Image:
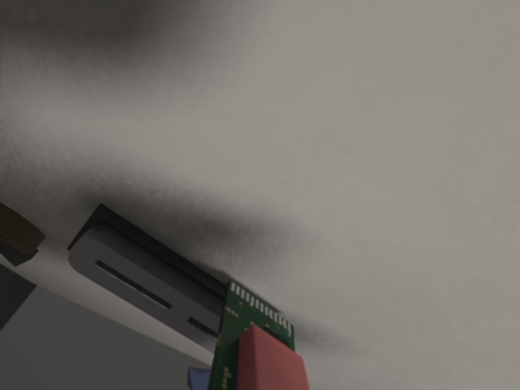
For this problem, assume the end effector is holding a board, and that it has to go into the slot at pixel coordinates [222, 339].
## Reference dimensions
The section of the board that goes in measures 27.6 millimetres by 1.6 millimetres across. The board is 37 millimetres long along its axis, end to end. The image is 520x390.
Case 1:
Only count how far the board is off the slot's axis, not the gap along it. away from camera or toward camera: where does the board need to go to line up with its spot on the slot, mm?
away from camera, 16.9 mm

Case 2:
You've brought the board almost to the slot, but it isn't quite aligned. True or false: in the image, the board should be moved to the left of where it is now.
True

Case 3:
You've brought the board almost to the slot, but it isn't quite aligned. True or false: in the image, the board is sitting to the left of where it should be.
False

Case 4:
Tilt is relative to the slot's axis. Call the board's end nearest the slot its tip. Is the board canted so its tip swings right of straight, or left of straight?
Right

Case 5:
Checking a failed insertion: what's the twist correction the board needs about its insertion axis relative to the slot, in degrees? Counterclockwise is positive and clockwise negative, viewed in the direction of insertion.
2°

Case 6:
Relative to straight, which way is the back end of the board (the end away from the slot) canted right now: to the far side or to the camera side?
Far side

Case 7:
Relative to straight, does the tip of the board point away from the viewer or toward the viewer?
toward

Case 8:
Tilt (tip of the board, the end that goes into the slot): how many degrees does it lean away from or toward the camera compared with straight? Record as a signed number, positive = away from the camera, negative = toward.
-3°
